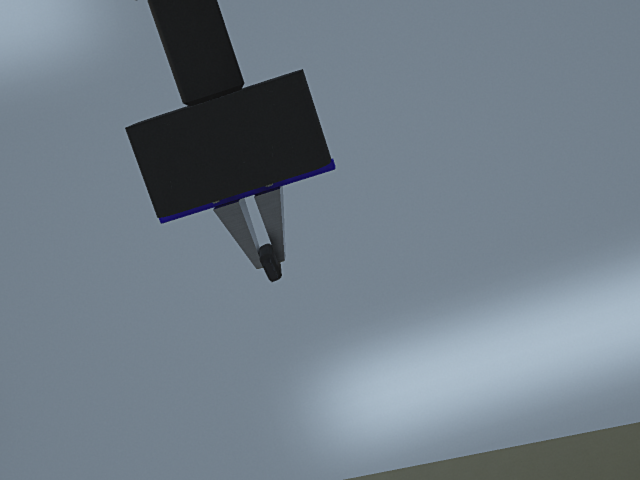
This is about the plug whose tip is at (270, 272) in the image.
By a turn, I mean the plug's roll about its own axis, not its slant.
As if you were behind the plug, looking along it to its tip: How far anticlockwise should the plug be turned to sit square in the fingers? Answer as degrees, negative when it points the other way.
6
